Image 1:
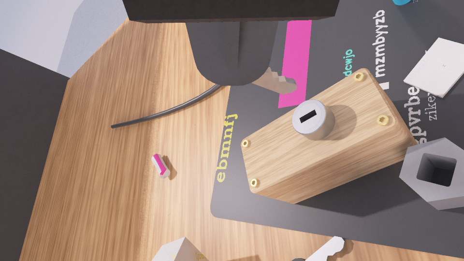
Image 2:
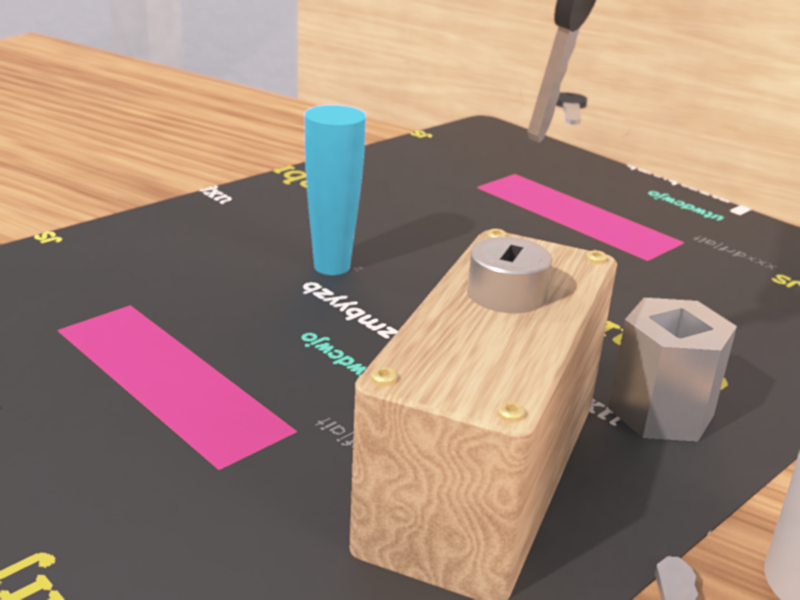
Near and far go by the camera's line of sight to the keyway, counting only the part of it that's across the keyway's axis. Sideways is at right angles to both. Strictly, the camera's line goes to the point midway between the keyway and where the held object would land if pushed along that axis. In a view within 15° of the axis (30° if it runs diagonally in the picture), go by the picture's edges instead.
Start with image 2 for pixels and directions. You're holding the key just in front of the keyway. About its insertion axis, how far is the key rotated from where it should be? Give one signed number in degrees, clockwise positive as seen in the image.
+6°

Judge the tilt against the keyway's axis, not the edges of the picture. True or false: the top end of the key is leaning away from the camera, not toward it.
False

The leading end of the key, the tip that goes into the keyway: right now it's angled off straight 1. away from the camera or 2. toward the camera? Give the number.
1

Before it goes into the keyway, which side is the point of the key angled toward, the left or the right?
It's angled toward the left.

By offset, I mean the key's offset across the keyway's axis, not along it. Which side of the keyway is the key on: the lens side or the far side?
the far side

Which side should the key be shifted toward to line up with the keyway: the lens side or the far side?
the lens side

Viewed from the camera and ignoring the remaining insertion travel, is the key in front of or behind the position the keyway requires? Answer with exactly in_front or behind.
behind

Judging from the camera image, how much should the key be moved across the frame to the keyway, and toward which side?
2 mm toward the left

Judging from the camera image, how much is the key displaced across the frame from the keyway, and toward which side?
2 mm toward the right
